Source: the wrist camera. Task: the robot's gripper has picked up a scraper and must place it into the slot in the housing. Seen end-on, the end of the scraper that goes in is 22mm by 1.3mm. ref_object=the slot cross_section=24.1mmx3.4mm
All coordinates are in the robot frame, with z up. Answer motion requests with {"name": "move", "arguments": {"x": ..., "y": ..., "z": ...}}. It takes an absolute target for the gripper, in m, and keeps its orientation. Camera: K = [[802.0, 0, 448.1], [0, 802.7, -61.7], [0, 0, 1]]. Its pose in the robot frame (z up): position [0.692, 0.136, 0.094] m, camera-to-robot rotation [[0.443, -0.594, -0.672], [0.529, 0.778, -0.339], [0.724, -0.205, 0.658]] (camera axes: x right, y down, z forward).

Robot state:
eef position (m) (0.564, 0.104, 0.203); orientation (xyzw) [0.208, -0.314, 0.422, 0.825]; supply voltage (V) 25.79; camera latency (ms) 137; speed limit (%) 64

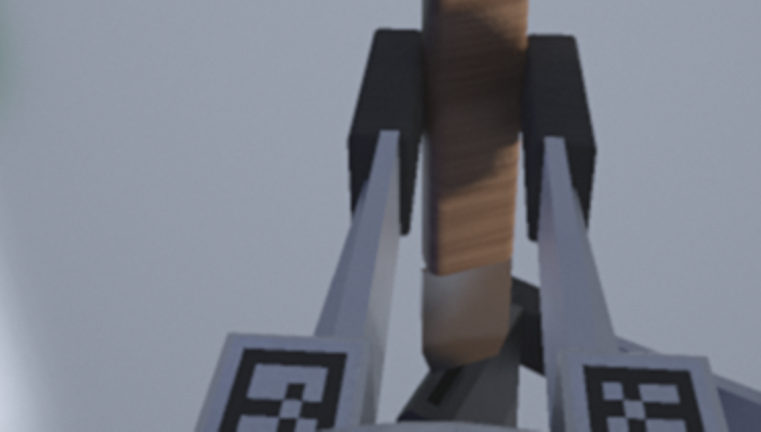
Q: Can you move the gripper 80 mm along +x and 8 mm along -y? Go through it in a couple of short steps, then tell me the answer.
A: Now at (0.564, 0.104, 0.203)
Move by (0.080, -0.008, 0.000)
x: 0.564 + 0.080 = 0.644
y: 0.104 - 0.008 = 0.096
z: 0.203 + 0.000 = 0.203
=> {"name": "move", "arguments": {"x": 0.644, "y": 0.096, "z": 0.203}}

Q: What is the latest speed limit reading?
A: 64%
